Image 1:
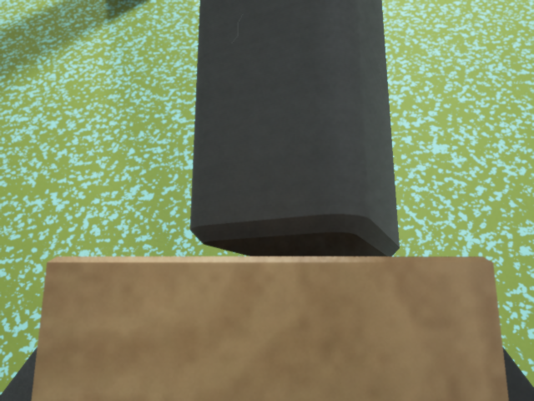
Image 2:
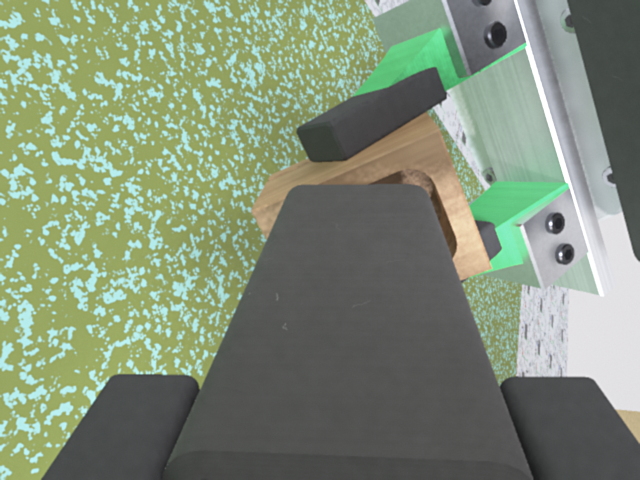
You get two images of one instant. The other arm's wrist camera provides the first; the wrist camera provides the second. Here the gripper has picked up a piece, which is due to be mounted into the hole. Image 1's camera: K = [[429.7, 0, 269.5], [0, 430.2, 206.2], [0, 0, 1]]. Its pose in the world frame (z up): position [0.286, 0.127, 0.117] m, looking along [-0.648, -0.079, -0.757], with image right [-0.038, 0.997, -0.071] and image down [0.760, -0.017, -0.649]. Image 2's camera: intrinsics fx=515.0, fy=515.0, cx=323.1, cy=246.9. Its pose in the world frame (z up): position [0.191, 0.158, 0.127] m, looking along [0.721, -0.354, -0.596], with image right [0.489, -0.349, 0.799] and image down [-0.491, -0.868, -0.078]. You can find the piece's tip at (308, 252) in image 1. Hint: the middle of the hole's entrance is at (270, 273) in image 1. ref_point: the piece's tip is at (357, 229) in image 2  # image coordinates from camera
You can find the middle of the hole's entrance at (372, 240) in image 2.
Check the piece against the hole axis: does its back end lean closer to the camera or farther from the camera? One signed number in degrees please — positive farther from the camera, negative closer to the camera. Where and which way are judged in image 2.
0.5
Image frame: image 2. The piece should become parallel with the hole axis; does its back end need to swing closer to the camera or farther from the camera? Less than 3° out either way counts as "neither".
neither
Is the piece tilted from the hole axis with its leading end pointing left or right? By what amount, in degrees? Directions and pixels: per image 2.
1.1° right
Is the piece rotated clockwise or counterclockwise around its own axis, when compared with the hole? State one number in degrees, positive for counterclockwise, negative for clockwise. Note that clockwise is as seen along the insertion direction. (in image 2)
-23.8
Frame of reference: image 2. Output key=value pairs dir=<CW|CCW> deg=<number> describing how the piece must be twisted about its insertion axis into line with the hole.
dir=CCW deg=23.8
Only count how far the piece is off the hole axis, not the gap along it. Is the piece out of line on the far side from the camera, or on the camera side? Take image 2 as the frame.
On the camera side, 3.3 mm.
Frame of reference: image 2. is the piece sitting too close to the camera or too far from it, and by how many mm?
too close to the camera, 3.3 mm
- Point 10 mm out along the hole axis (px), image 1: (270, 179)
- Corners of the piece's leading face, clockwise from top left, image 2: (292, 189), (423, 189), (418, 267), (296, 265)
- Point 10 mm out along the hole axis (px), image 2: (374, 264)
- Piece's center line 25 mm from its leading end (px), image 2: (354, 301)
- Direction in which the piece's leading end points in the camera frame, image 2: [0.07, -0.40, 0.91]
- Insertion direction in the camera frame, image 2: [0.05, -0.40, 0.92]
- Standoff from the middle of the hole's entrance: 2.3 mm
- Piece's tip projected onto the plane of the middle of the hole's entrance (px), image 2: (356, 224)
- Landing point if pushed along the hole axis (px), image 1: (308, 274)
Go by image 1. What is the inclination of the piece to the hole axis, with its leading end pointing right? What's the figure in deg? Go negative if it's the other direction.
0.1
